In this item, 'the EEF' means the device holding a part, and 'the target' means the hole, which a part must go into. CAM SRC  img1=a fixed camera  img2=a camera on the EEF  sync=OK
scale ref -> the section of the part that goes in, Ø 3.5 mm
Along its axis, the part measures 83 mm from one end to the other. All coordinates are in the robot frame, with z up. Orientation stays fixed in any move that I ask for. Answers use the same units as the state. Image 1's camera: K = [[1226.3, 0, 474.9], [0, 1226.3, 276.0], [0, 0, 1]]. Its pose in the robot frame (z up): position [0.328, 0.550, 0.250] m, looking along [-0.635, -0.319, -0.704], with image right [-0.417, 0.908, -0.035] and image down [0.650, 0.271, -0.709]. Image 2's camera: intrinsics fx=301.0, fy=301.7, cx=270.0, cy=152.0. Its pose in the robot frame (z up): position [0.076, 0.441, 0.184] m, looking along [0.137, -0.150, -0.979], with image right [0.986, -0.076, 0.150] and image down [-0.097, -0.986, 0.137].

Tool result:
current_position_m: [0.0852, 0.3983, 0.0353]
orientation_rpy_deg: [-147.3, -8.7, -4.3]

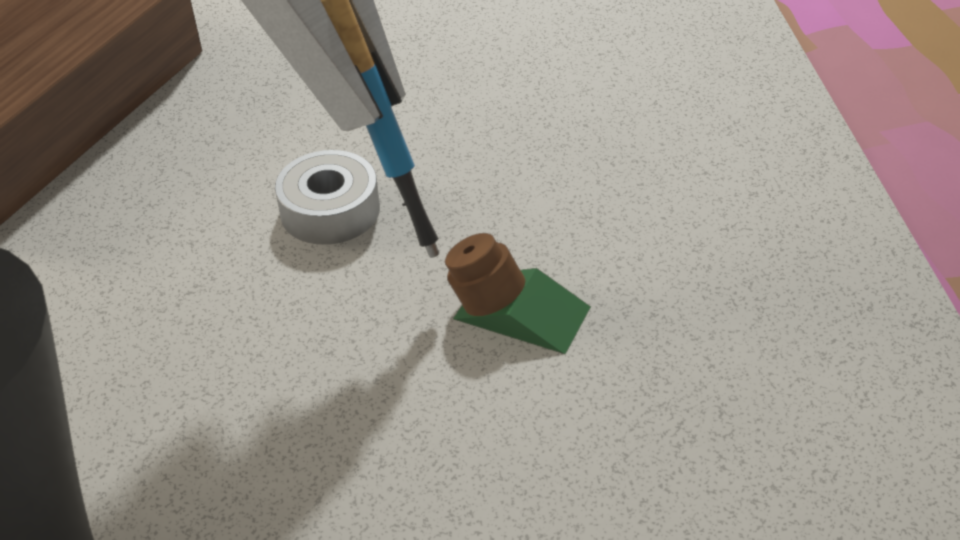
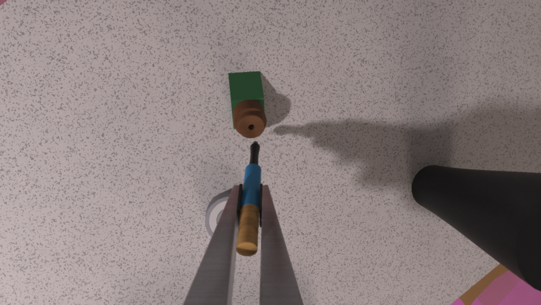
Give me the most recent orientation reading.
[-147.3, -8.7, -4.3]

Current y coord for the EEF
0.3983 m
